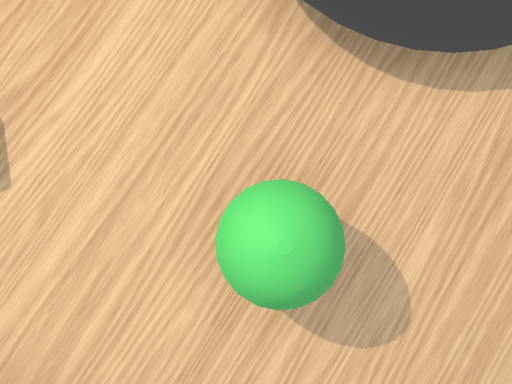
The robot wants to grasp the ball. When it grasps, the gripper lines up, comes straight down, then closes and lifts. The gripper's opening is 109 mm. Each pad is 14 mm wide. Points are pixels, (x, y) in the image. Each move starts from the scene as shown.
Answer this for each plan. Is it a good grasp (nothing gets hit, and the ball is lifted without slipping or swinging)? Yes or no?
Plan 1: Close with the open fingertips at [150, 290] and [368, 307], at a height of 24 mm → No
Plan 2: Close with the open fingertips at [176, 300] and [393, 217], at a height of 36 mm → Yes
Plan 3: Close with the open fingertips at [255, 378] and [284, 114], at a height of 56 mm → No
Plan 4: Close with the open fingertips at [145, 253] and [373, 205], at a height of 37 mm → Yes
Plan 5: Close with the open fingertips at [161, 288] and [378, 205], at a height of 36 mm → Yes
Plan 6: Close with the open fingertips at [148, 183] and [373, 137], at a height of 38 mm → No
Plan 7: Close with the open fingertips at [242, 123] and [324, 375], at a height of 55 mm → No
